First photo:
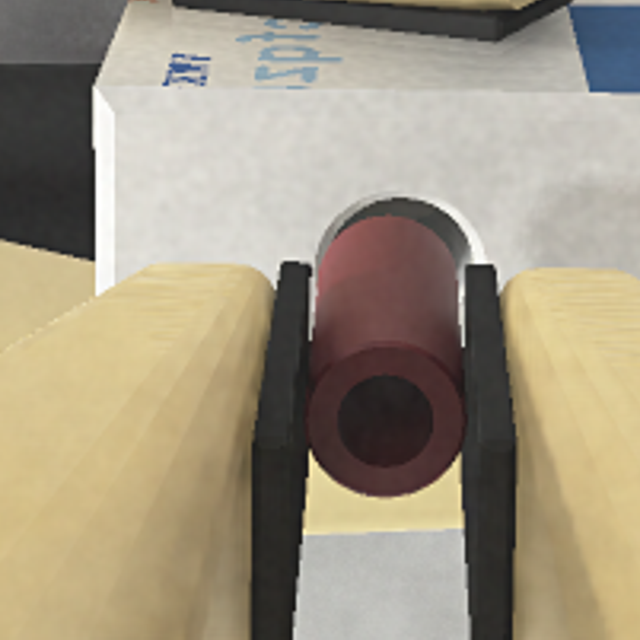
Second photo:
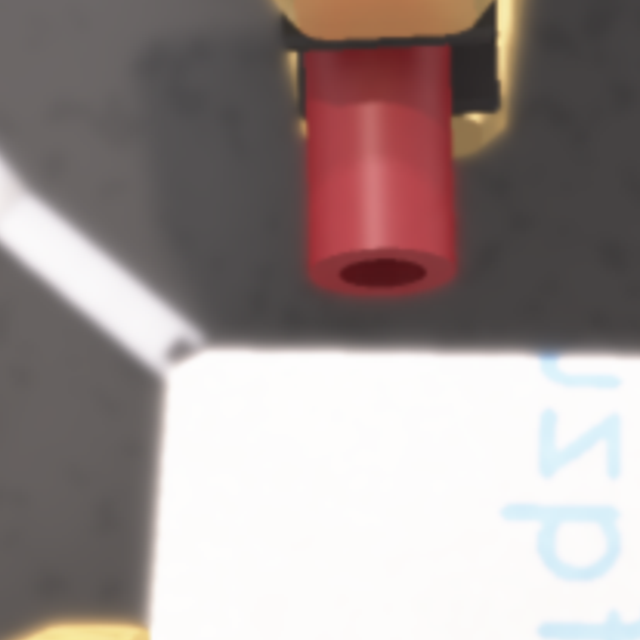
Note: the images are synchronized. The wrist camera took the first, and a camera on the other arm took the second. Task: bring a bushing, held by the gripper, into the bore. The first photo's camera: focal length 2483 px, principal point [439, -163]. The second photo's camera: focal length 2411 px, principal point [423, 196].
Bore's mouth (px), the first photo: [400, 272]
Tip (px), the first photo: [387, 283]
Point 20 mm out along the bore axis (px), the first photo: [401, 447]
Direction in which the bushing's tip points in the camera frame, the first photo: [-0.02, -0.13, 0.99]
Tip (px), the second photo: [382, 273]
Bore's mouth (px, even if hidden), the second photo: [435, 455]
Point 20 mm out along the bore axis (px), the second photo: [448, 30]
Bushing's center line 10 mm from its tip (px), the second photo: [377, 64]
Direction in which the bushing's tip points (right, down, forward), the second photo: [0.03, 0.93, -0.36]
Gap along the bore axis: 8.0 mm
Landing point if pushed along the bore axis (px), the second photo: [375, 450]
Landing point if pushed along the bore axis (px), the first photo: [388, 223]

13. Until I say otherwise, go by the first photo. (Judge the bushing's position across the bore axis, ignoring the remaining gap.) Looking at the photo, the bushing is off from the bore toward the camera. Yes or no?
Yes

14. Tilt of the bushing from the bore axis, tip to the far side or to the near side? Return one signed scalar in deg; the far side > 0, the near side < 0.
4

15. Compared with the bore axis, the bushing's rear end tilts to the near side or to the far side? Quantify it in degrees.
4° to the near side
